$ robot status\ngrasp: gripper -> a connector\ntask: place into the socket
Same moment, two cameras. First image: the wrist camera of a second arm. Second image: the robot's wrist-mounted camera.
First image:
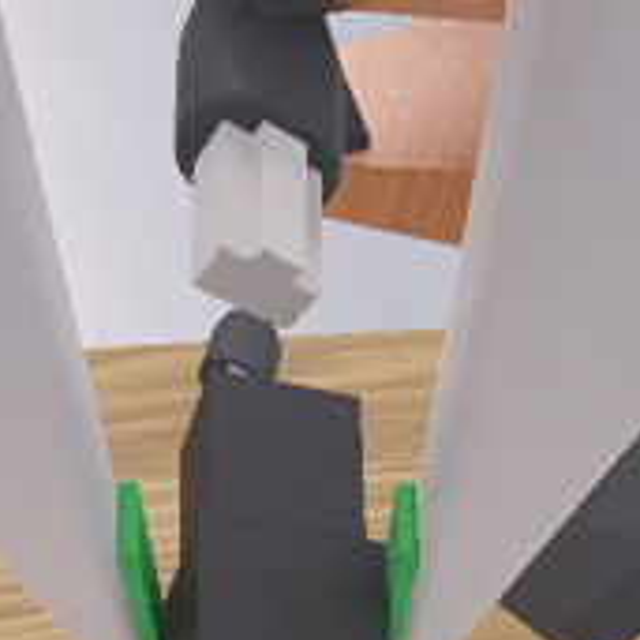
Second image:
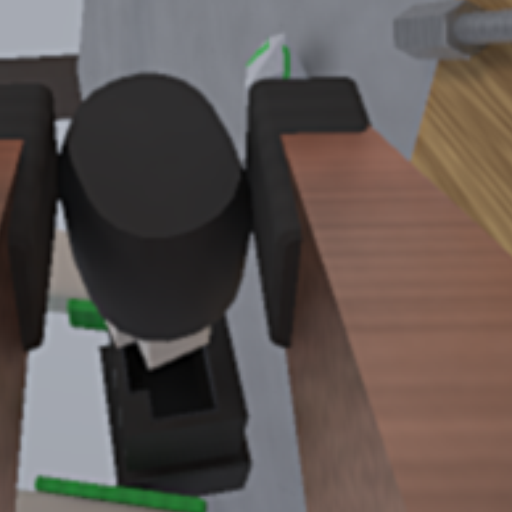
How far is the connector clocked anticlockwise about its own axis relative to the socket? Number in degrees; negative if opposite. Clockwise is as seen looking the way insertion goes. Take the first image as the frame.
+15
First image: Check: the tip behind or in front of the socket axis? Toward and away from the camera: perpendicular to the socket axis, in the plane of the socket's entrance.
In front
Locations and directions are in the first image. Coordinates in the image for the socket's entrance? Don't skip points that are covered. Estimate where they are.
(267, 426)
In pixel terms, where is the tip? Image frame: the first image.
(255, 291)
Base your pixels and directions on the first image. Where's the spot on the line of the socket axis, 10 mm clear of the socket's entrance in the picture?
(265, 340)
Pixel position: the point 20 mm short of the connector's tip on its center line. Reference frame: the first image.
(259, 127)
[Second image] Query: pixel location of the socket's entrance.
(174, 360)
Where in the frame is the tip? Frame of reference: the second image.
(155, 305)
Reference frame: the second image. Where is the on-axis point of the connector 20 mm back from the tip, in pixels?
(154, 226)
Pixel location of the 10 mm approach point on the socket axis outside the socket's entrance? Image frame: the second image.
(176, 329)
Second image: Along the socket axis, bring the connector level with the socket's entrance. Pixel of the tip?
(155, 351)
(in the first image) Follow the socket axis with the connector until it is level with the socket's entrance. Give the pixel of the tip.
(258, 411)
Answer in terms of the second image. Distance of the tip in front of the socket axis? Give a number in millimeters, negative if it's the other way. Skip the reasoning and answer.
-1.0
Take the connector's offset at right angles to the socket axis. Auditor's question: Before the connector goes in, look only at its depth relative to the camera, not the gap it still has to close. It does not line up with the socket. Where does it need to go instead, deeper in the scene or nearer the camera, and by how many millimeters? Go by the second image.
Nearer the camera, 1.0 mm
